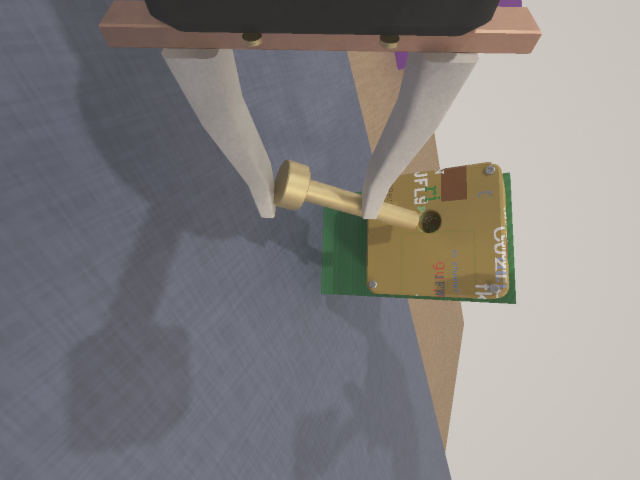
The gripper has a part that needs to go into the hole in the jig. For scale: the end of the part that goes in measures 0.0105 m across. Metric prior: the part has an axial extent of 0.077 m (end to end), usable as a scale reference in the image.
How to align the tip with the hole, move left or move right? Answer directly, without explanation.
right

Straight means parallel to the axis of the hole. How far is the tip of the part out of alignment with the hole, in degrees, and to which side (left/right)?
32.2 degrees, right

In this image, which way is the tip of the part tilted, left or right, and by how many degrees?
Right, 32.2 degrees

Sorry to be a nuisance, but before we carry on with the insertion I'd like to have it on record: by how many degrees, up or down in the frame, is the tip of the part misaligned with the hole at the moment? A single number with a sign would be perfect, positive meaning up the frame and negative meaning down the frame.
-7.8°

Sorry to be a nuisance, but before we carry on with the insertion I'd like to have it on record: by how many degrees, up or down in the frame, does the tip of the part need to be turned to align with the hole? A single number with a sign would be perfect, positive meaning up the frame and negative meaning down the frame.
+7.8°
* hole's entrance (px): (428, 221)
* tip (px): (412, 220)
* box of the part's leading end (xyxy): [406, 211, 419, 230]
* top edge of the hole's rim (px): (428, 210)
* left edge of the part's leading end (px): (406, 223)
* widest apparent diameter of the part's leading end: 19 px
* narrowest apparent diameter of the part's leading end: 12 px
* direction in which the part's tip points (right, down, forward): [0.89, 0.20, 0.40]
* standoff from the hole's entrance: 13.4 mm
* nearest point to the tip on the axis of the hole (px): (422, 217)
